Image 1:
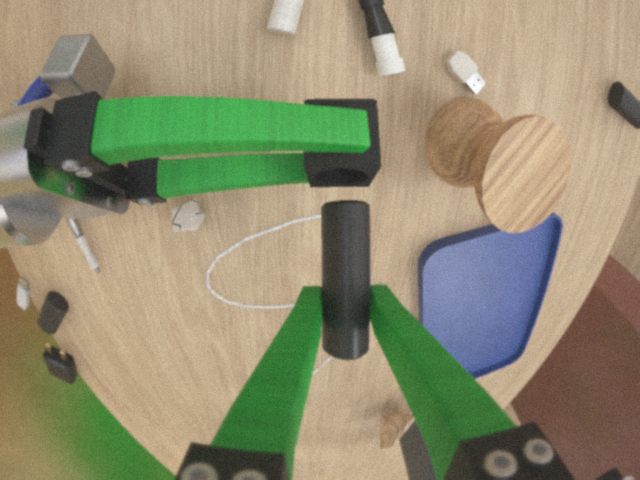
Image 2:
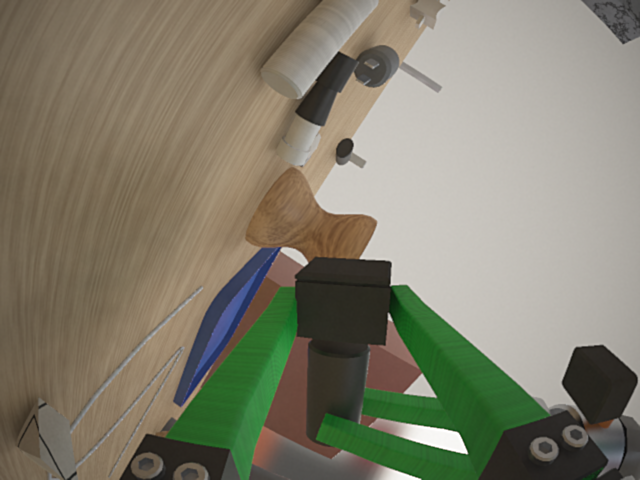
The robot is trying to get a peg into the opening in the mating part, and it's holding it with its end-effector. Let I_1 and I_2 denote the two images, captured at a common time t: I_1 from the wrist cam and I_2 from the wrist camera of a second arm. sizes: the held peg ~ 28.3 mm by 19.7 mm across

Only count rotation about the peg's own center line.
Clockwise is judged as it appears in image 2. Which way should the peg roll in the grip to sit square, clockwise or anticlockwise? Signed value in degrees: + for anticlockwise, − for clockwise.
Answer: -4.5

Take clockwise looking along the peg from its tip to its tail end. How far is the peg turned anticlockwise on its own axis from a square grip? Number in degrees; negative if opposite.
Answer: 4.5

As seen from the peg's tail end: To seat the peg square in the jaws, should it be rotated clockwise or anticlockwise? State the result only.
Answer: anticlockwise
